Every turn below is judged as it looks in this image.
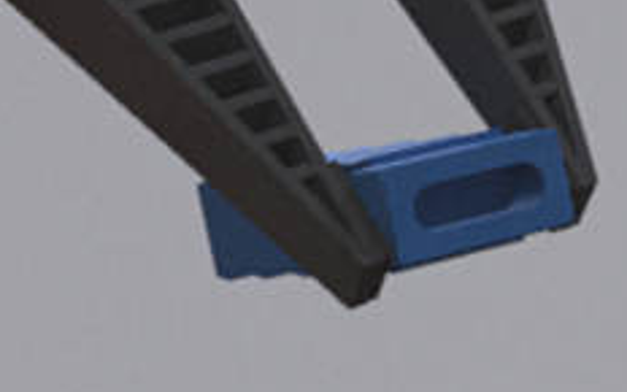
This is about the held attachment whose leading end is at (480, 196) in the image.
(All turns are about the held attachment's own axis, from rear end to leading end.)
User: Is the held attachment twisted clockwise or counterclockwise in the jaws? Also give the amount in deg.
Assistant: Clockwise, 5°

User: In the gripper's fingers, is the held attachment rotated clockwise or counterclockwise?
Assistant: Clockwise
